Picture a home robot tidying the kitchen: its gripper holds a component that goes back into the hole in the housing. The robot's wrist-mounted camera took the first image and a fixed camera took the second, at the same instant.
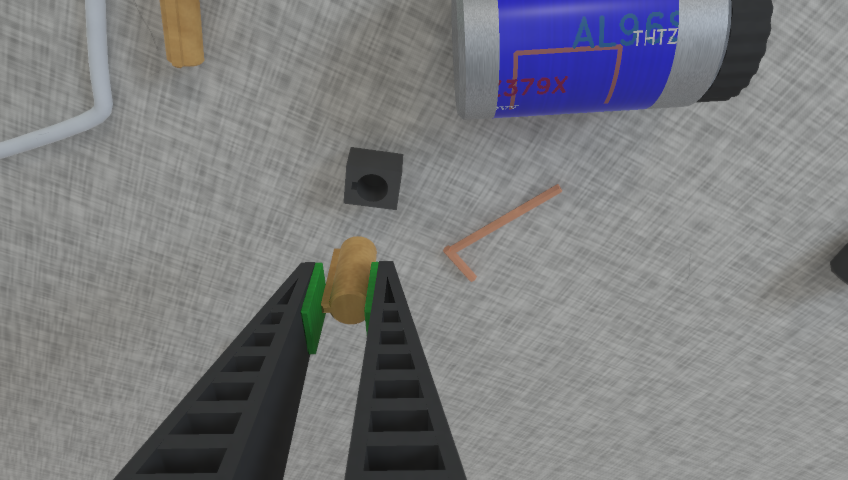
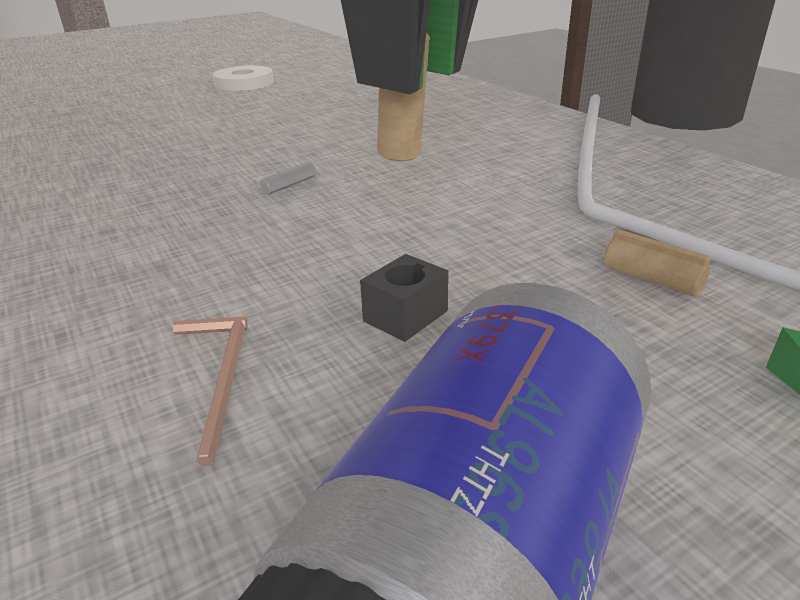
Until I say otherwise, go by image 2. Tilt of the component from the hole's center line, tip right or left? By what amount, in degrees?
left, 4°
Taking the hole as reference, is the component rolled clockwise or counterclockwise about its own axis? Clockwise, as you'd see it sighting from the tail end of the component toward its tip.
counterclockwise
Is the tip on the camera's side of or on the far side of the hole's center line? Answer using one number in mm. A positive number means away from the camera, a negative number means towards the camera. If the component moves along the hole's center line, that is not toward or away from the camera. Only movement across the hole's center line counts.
+3
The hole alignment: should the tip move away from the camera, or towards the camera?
towards
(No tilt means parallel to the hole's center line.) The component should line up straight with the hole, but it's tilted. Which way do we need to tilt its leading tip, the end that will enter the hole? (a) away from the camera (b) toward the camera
b
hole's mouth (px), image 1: [372, 188]
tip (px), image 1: [358, 250]
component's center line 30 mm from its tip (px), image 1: [351, 299]
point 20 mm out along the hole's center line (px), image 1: [368, 213]
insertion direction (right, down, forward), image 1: [-0.01, -0.59, 0.81]
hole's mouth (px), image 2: [404, 275]
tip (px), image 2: [398, 153]
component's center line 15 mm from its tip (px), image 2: [401, 105]
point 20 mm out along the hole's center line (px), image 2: [403, 222]
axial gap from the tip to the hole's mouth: 42 mm
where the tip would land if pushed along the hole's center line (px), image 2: [402, 270]
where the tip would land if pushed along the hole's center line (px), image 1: [367, 192]
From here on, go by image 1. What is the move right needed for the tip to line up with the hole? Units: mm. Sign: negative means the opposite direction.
+2
